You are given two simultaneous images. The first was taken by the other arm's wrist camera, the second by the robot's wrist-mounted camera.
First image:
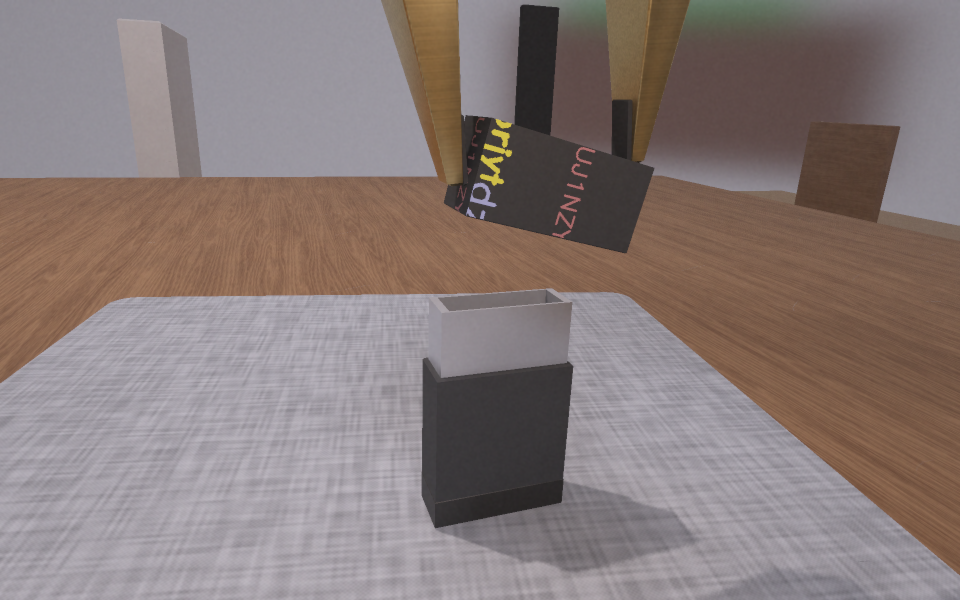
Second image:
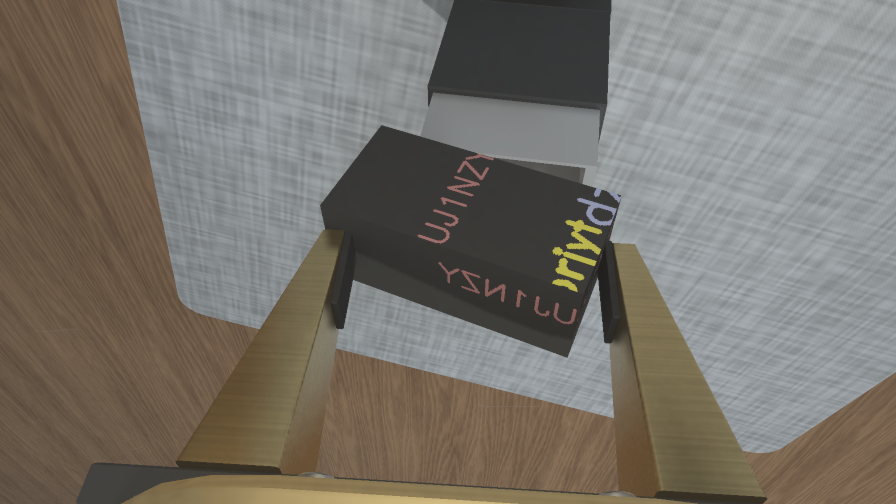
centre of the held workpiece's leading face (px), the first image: [535, 228]
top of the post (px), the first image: [500, 299]
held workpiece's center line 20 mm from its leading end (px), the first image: [556, 157]
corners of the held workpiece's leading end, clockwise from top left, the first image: [443, 203], [590, 238], [626, 253], [465, 216]
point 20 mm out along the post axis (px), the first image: [503, 239]
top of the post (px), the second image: [504, 178]
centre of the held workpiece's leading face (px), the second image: [493, 194]
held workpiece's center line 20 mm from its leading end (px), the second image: [454, 265]
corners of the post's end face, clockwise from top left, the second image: [417, 145], [597, 166], [587, 210], [419, 189]
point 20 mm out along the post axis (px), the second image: [494, 237]
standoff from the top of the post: 28.1 mm
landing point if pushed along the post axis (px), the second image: [509, 107]
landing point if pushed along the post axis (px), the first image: [529, 323]

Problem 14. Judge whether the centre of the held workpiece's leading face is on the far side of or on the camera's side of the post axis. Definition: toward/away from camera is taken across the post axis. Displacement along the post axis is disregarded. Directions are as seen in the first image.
camera's side

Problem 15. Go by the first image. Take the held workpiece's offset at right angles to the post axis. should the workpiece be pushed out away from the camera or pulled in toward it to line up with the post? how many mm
pushed out away from the camera, 20.5 mm

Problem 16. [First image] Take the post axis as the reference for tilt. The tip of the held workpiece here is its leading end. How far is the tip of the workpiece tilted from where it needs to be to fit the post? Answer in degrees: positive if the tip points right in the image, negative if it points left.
-13°

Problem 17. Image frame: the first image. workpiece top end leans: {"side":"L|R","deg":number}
{"side":"R","deg":13}

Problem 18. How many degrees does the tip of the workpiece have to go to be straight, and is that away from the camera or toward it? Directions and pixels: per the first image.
6°, away from the camera

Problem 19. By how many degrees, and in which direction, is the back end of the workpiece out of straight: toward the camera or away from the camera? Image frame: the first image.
6°, away from the camera

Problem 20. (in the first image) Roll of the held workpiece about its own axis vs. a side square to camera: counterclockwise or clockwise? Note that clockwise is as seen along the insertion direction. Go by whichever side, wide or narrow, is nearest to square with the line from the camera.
counterclockwise

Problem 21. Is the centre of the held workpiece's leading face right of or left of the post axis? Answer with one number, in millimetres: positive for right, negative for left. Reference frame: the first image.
9.1

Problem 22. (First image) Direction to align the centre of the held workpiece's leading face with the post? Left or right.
left

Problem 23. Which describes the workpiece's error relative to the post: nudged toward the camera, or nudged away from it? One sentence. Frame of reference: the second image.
It's nudged toward the camera.
